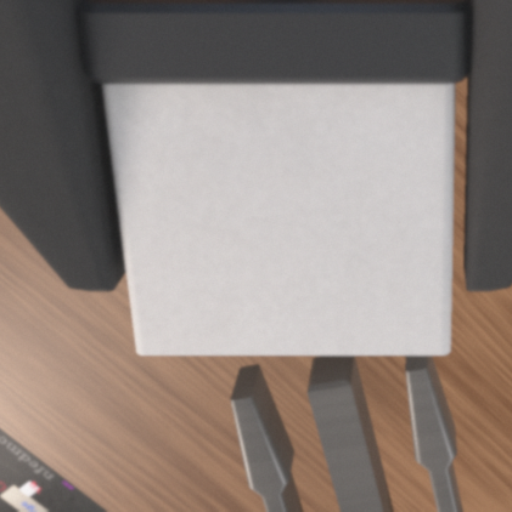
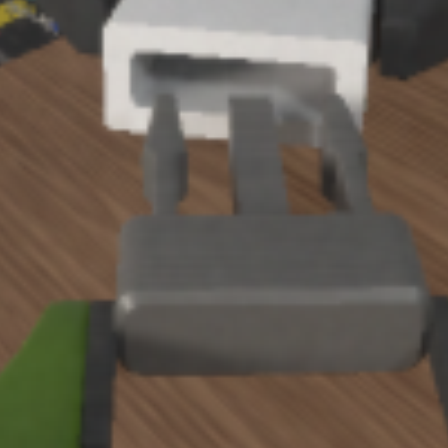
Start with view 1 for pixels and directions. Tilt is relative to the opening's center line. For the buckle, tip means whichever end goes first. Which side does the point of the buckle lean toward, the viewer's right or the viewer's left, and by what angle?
The viewer's left, 10.9°
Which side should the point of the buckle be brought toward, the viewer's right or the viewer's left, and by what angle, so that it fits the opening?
The viewer's right, 10.9°
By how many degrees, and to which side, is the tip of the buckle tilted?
10.9° to the left
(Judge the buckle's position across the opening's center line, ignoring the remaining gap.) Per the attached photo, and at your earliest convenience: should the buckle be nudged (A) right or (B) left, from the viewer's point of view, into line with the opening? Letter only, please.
B
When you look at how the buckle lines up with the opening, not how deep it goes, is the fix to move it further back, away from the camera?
No
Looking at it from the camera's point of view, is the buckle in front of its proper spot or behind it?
behind
